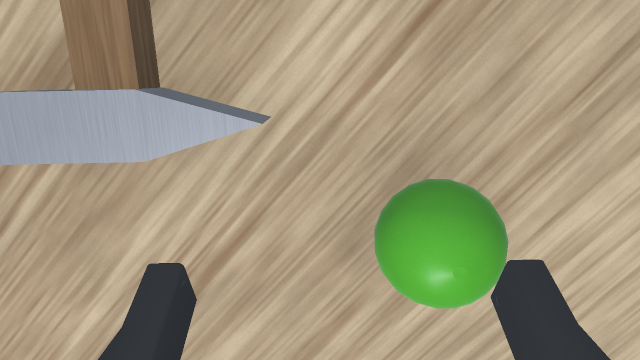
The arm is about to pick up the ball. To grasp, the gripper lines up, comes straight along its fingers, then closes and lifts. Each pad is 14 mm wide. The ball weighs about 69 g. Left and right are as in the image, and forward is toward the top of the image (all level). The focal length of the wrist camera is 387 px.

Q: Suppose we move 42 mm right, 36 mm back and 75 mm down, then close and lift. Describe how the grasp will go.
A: It's held firmly, and lifts cleanly.

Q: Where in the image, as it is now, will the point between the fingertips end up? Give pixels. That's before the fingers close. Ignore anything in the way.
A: [420, 268]

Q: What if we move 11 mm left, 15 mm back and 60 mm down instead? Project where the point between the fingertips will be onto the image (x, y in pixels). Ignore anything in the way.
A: [309, 241]

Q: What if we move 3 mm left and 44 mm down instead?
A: [328, 220]
